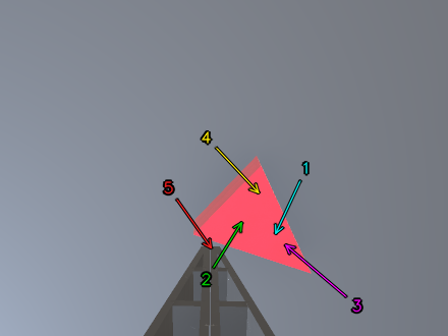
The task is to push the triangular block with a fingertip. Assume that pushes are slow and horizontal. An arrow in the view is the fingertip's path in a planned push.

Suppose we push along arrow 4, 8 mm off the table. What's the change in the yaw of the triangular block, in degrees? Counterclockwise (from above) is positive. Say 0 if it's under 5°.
-24
